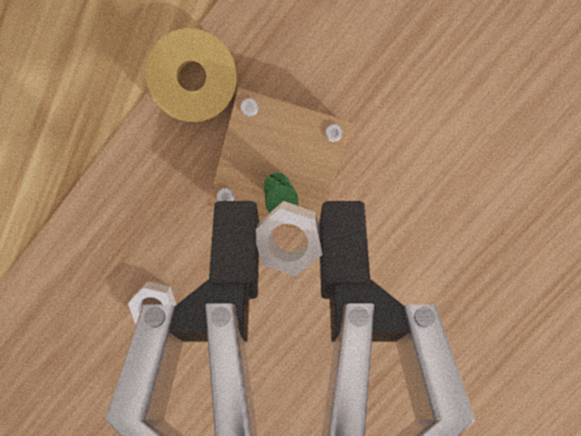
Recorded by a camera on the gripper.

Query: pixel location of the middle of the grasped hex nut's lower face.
(290, 233)

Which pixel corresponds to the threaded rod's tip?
(282, 202)

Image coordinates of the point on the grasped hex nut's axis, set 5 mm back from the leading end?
(289, 238)

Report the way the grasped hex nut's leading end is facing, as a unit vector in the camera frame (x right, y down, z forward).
[0.10, -0.26, 0.96]

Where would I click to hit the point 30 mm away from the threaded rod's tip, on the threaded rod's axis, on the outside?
(289, 225)

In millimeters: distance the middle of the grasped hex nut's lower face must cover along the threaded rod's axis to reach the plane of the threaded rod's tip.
Can't tell exactly from nearly end-on: roughly 0 to 13 mm. A look from the side would settle it.

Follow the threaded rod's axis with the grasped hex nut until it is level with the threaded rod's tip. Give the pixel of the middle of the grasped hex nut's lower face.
(289, 226)

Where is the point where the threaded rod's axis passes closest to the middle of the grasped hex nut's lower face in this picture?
(283, 207)

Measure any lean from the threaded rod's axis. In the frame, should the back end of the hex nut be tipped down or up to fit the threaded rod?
up

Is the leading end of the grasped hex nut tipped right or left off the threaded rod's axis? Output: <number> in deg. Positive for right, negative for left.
+9

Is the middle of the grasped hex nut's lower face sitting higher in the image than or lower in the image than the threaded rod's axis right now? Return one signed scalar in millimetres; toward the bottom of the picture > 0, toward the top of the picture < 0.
+7.2

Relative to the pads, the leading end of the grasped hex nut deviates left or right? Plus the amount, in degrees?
Right, 6°

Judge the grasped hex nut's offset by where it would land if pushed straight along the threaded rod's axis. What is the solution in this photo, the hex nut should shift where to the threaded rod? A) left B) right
A

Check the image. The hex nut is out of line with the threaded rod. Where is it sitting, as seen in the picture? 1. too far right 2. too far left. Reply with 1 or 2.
1
